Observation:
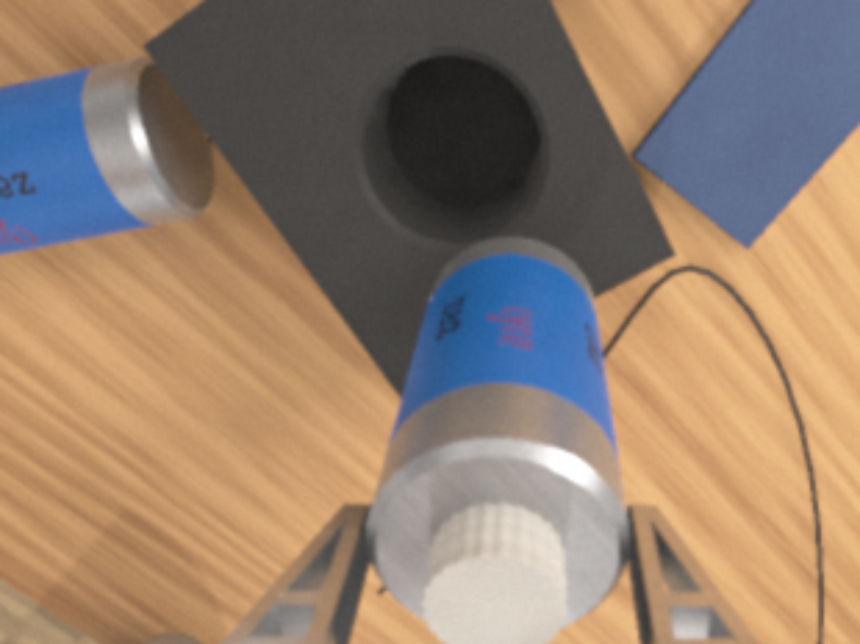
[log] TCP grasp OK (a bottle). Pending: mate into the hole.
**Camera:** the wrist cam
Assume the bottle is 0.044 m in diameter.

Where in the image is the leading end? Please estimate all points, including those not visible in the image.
(512, 314)
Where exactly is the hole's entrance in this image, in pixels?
(451, 155)
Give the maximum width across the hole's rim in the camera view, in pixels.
191
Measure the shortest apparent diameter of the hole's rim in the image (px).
179
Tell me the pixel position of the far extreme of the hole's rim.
(436, 242)
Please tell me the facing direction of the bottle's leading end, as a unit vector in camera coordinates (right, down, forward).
[0.02, -0.54, 0.84]
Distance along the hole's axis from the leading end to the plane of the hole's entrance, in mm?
Unclear from nearly end-on: probably 12 to 34 mm. A look from the side would settle it.
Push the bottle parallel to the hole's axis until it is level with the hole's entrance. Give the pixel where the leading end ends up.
(513, 293)
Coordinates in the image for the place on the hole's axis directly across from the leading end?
(445, 168)
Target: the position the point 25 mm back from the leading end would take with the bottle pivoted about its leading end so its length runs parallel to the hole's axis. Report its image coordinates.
(510, 352)
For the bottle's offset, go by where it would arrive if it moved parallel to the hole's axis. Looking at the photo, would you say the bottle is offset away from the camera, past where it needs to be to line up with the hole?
Yes
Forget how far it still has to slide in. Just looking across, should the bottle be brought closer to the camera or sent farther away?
closer
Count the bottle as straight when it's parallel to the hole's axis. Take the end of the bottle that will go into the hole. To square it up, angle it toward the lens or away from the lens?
Away from the lens
